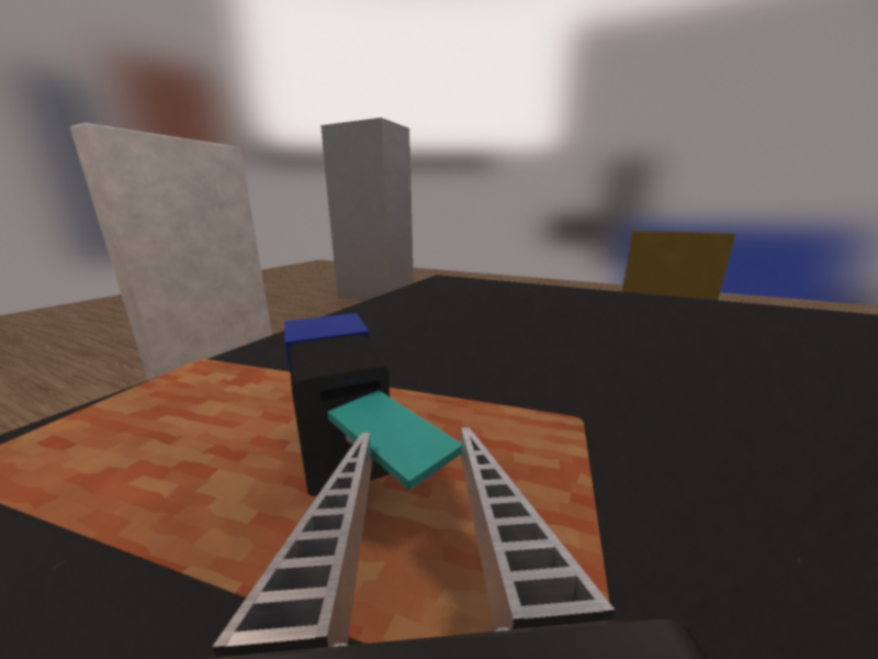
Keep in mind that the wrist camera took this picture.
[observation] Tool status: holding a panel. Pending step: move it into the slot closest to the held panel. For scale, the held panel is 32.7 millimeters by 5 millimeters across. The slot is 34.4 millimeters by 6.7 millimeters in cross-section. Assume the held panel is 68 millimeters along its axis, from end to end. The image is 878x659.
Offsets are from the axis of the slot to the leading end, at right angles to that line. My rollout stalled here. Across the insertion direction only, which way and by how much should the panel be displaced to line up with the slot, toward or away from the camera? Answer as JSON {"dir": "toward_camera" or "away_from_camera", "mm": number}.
{"dir": "toward_camera", "mm": 5}

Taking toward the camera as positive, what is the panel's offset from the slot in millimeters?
-5 mm

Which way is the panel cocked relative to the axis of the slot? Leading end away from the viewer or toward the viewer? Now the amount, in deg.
Toward, 6°

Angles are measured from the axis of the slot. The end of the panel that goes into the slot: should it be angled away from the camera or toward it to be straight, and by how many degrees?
Away from the camera, 6°

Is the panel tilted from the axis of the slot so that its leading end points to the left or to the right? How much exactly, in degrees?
Left, 20°

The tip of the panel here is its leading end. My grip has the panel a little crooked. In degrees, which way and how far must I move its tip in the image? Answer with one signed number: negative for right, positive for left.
-20°

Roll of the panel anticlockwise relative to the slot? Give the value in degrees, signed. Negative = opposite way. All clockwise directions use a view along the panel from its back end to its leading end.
0
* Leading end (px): (354, 404)
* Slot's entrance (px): (351, 390)
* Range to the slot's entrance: 21.2 cm
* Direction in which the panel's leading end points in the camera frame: [-0.70, -0.26, 0.67]
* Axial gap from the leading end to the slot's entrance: 7 mm
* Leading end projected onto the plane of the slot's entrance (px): (352, 398)
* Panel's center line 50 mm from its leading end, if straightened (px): (375, 459)
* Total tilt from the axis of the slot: 21°
